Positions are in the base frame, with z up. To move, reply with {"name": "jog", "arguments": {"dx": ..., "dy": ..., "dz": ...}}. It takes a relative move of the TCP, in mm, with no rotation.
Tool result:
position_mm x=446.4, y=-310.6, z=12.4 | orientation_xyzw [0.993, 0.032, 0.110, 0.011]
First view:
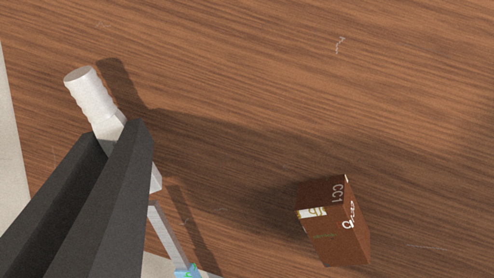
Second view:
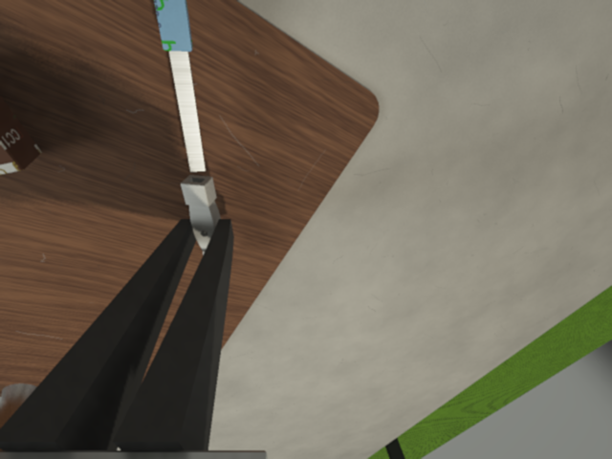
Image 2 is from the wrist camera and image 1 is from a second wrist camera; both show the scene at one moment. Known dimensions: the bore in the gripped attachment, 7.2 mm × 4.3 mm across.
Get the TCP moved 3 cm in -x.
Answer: {"name": "jog", "arguments": {"dx": -30.0, "dy": 0.0, "dz": 0.0}}
